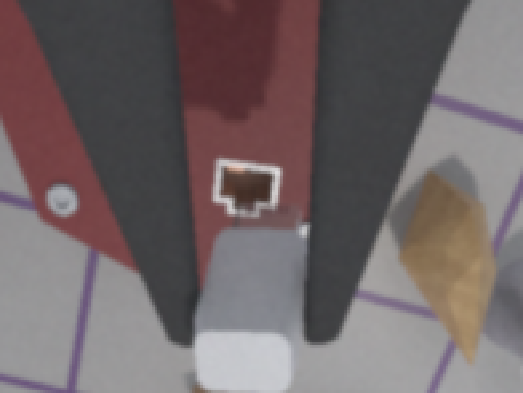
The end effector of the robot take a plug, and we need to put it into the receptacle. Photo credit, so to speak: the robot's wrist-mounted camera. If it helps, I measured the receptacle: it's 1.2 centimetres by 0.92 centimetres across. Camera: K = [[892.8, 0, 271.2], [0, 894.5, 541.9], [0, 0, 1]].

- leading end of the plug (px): [269, 220]
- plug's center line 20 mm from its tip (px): [259, 274]
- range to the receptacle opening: 21.7 cm
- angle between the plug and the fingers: 73 degrees
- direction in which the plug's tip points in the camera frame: [0.09, -0.72, 0.69]
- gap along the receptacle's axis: 39 mm
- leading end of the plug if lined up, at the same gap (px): [247, 243]
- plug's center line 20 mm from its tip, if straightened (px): [272, 258]
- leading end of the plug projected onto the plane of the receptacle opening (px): [265, 164]
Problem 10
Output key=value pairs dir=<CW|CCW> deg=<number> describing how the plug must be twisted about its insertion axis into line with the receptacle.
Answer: dir=CW deg=9
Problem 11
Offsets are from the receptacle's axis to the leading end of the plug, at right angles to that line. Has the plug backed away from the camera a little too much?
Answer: No
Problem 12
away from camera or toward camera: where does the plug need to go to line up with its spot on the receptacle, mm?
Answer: away from camera, 4 mm
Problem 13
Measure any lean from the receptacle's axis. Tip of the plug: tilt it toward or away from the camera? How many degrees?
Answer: Away, 8°
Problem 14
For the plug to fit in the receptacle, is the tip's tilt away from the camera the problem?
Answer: No
